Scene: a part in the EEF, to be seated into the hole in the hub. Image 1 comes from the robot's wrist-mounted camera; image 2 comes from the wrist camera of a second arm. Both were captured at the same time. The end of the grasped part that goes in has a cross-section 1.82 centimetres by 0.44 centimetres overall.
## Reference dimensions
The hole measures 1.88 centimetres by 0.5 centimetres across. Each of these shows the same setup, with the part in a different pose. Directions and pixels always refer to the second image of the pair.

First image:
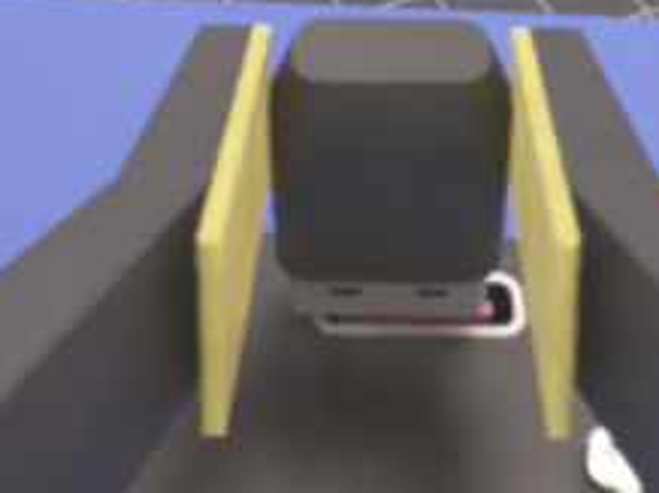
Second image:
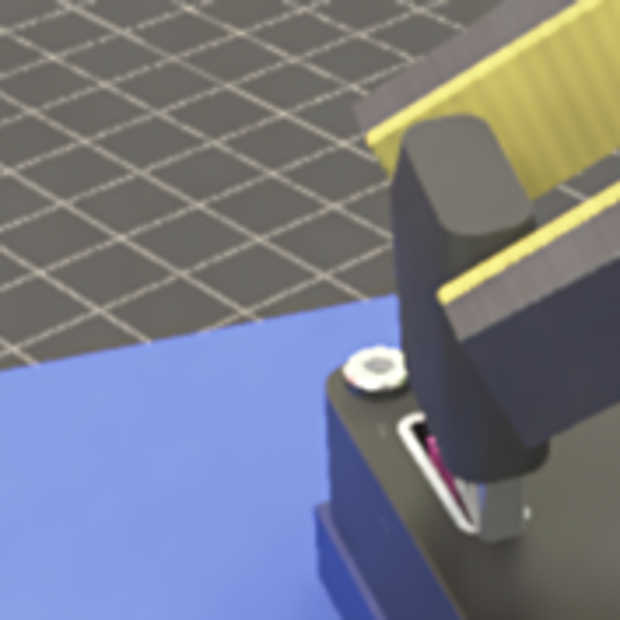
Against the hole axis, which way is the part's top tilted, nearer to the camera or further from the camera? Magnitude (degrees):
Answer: nearer, 8.0°
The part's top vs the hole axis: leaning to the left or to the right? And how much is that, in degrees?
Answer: left, 2.0°
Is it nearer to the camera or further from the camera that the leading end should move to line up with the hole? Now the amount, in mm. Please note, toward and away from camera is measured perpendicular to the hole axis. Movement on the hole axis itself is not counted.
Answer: further, 2.8 mm
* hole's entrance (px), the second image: (461, 469)

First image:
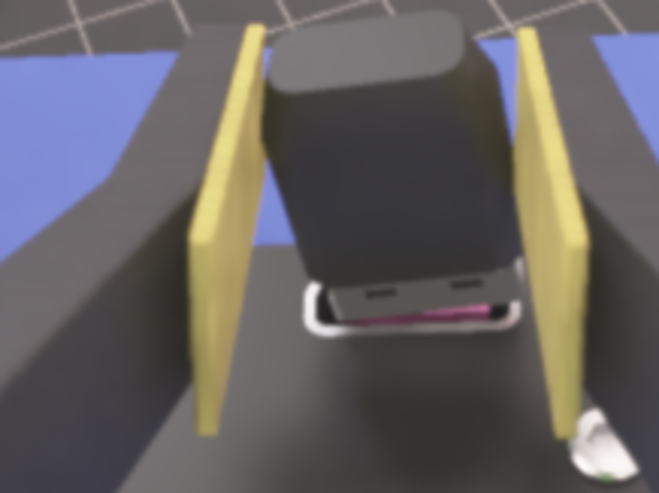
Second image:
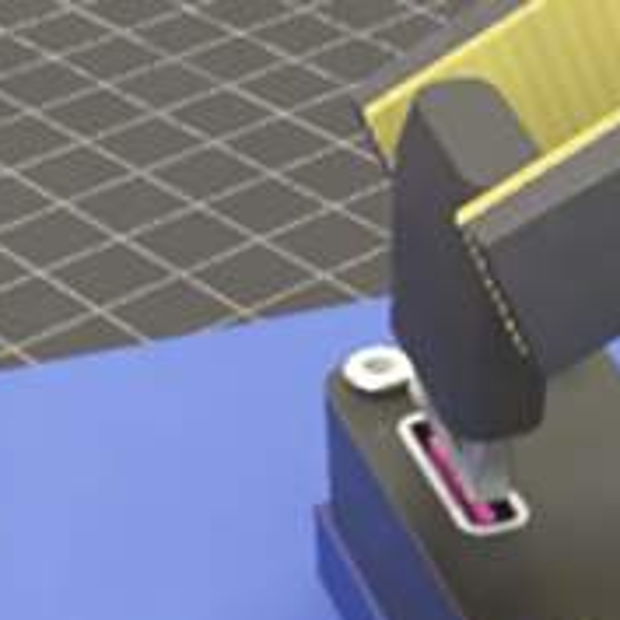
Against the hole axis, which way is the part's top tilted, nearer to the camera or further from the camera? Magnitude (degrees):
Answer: nearer, 6.3°
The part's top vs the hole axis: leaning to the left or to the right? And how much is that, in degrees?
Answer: right, 2.7°
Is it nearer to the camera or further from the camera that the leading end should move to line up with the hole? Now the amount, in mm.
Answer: nearer, 1.9 mm
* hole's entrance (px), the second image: (461, 469)

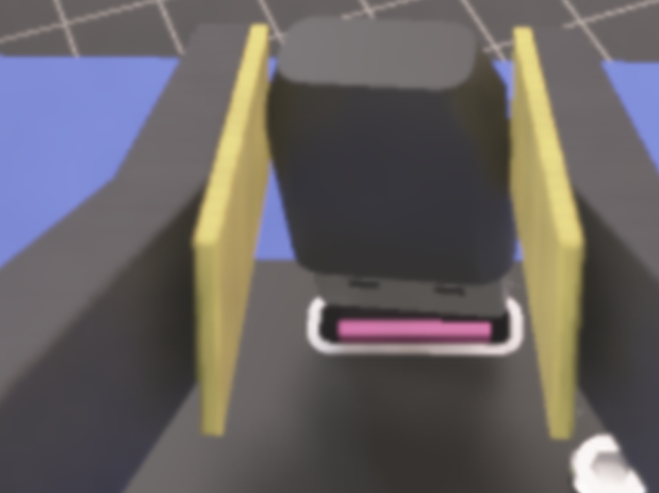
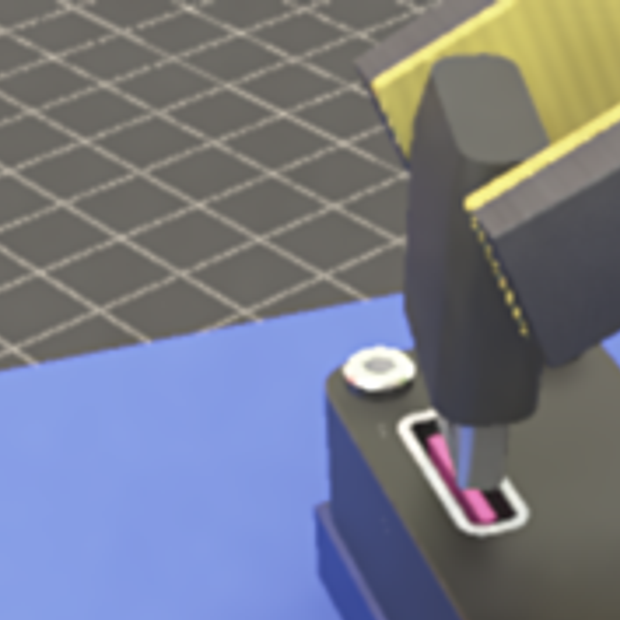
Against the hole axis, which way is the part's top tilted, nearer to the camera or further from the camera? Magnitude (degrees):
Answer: nearer, 5.4°
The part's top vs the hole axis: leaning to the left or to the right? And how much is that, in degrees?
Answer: right, 3.6°
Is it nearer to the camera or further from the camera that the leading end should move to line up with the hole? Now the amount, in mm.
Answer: further, 0.2 mm
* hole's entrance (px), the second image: (461, 469)
